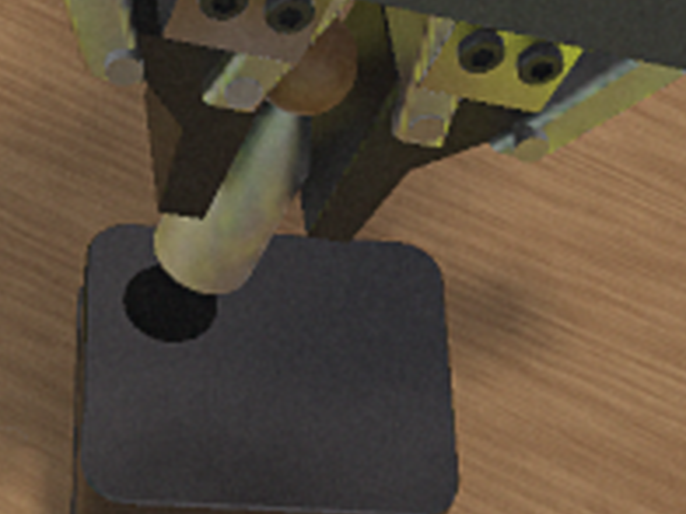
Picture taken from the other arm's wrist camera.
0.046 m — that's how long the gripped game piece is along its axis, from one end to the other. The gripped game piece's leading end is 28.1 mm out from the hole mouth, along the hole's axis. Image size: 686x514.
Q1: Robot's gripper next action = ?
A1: Swing the gripped game piece's tail end 13 degrees left and 6 degrees to the near side, pivoting on its leading end. Move the gripped game piece 3.5 mm left and 10.7 mm to the far side. Then slide it straight in.
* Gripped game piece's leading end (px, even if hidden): (201, 254)
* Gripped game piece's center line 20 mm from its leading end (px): (251, 162)
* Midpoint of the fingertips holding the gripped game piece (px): (247, 168)
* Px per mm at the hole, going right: 6.2
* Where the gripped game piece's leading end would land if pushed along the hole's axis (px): (182, 360)
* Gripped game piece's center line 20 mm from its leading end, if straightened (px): (218, 166)
